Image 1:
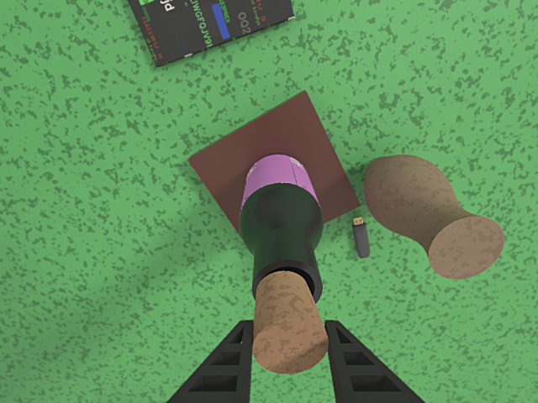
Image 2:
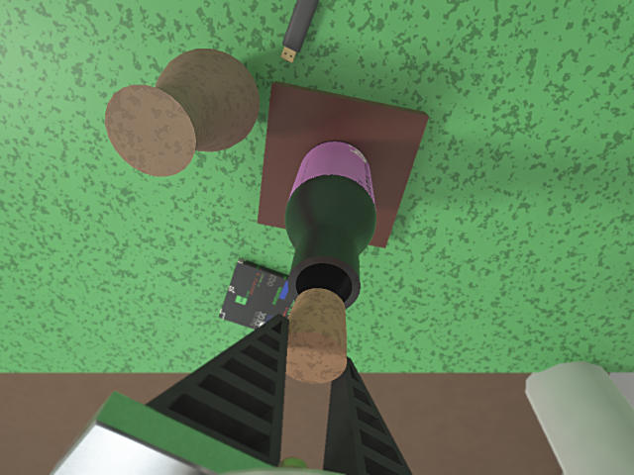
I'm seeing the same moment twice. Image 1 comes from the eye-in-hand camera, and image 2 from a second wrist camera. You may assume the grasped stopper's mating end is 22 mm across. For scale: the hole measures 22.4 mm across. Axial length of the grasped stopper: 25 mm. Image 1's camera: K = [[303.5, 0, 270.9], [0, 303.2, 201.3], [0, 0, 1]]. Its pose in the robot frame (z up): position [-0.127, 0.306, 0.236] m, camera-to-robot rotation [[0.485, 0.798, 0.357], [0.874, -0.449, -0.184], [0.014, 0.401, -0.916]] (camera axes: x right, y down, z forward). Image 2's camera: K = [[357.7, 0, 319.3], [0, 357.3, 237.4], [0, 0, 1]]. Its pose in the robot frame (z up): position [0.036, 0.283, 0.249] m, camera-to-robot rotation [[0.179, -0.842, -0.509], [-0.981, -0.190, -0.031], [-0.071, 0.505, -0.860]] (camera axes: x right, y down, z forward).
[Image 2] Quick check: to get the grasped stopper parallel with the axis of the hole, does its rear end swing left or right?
Right
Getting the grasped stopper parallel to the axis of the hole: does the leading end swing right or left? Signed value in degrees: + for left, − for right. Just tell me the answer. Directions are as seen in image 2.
2.7
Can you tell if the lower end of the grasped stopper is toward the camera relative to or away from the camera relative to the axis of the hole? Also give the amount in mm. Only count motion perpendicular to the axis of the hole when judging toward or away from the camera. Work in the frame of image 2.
Away, 5.2 mm
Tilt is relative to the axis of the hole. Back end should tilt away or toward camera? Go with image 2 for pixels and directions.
away
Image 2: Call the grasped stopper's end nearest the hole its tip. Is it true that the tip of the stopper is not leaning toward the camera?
Yes
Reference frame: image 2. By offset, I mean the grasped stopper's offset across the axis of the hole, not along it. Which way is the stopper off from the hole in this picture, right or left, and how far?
Left, 0.7 mm
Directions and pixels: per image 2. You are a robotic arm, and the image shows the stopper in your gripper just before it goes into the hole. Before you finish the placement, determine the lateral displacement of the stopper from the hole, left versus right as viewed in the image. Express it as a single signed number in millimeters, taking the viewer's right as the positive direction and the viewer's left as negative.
-0.7 mm
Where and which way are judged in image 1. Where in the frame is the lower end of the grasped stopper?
(282, 292)
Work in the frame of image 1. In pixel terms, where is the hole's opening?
(287, 289)
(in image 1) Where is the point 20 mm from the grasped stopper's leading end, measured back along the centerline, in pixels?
(288, 334)
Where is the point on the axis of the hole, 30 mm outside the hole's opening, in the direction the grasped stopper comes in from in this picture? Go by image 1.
(293, 352)
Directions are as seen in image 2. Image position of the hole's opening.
(323, 286)
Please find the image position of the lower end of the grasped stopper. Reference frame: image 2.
(319, 309)
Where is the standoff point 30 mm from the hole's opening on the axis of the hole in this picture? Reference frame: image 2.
(318, 344)
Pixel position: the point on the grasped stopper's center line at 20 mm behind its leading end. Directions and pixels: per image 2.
(312, 347)
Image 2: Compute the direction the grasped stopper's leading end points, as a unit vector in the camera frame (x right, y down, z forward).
[0.12, -0.47, 0.87]
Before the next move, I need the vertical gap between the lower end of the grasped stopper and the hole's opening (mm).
7.3 mm
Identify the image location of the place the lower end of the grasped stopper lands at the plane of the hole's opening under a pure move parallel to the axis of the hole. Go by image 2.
(320, 296)
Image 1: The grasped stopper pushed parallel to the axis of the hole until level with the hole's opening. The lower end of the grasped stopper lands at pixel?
(281, 280)
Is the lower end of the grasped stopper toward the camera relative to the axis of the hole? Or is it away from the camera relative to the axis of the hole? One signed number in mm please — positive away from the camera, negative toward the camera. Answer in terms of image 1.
-4.9
